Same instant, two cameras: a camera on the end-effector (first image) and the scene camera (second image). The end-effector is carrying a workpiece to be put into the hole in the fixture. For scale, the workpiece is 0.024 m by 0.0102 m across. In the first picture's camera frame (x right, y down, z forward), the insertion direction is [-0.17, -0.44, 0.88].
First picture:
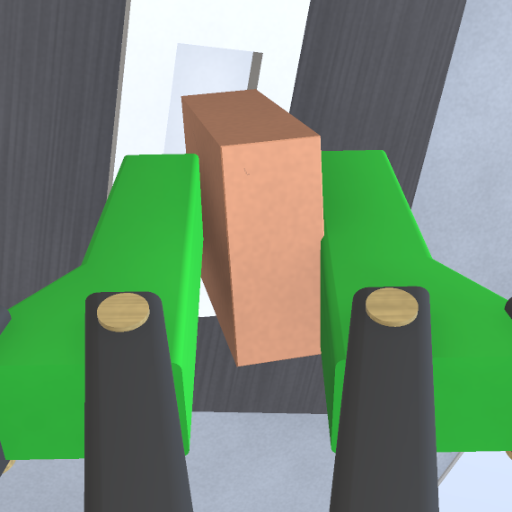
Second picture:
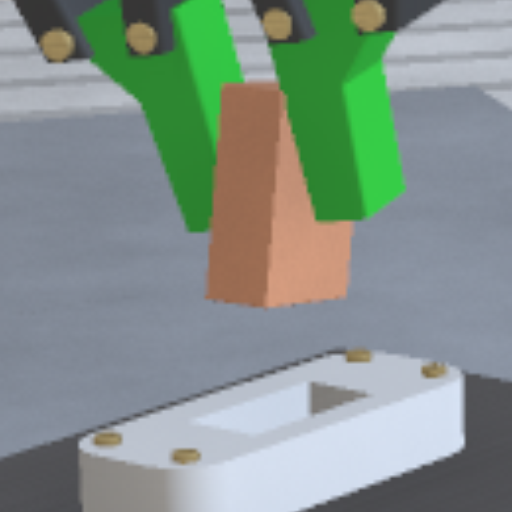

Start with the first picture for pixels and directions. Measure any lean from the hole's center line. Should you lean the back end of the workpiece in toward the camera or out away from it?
away
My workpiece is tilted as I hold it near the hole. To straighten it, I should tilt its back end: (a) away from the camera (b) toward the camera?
a
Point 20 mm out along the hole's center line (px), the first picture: [226, 184]
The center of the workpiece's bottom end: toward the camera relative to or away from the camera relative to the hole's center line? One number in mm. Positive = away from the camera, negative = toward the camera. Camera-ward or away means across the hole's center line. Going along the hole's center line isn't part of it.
0.4
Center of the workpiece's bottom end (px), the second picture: [277, 298]
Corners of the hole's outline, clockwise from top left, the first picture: [177, 42], [263, 52], [236, 212], [156, 206]
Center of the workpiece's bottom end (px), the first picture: [224, 178]
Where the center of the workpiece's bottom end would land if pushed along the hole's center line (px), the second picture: [281, 408]
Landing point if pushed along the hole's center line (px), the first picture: [209, 134]
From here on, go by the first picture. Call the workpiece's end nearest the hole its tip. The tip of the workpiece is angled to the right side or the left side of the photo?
It is angled to the left side.
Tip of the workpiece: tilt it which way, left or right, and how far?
4° to the right
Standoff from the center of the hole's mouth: 17.2 mm
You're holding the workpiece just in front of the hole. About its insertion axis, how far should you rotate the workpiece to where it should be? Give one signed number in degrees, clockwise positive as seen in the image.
+11°
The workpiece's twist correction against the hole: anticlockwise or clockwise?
The twist correction is clockwise.
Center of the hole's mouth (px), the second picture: [281, 407]
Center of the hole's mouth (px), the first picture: [208, 132]
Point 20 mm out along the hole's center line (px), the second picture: [276, 279]
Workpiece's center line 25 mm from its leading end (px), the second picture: [290, 133]
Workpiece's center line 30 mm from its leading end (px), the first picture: [272, 248]
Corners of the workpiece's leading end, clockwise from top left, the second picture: [205, 299], [287, 288], [346, 297], [265, 308]
